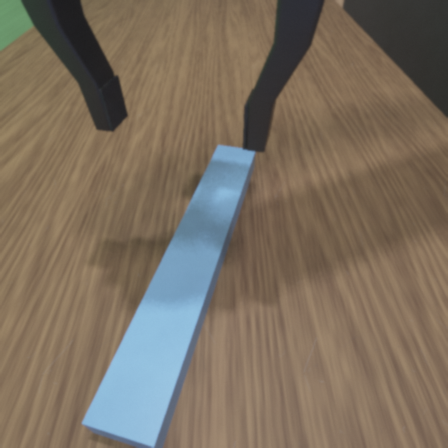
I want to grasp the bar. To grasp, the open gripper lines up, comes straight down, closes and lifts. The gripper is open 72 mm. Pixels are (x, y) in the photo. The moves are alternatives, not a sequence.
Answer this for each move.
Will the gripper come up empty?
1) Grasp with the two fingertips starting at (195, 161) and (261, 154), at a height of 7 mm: Yes.
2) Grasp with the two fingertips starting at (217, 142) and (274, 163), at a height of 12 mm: Yes.
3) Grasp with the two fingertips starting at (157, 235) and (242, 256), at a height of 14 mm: No.
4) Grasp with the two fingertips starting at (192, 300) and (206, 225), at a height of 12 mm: Yes.
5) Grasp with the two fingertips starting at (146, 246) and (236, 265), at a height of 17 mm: No.
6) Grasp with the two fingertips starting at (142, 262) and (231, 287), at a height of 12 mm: No.
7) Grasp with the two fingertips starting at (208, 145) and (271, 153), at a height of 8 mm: Yes.
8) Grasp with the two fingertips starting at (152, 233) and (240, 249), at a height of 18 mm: No.
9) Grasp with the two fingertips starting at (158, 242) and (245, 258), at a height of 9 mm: No.
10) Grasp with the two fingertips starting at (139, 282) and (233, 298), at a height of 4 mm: No.
